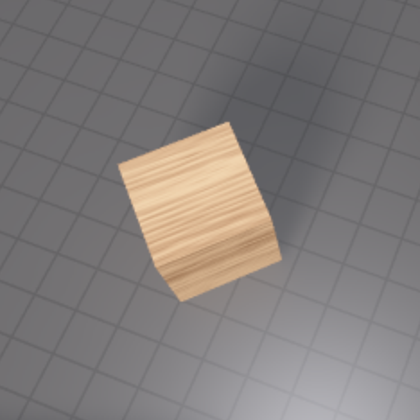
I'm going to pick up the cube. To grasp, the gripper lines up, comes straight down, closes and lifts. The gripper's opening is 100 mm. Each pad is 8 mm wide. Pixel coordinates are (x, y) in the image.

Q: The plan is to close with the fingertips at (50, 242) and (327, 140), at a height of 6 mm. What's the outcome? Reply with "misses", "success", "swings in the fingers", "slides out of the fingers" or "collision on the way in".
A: success
